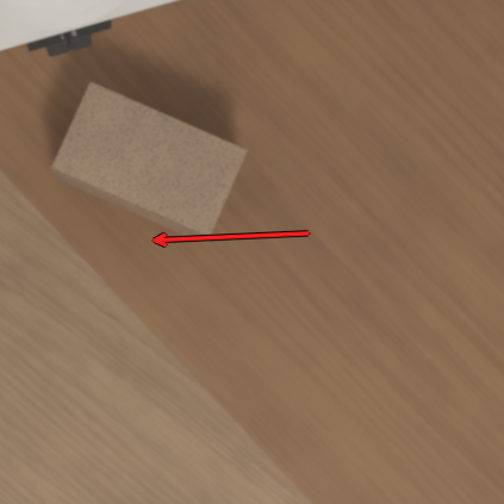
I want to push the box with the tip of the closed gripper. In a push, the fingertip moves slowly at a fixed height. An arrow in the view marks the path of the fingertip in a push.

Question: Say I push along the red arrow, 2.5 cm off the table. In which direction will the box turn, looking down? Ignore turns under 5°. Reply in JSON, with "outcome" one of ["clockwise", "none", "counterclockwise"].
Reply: {"outcome": "clockwise"}
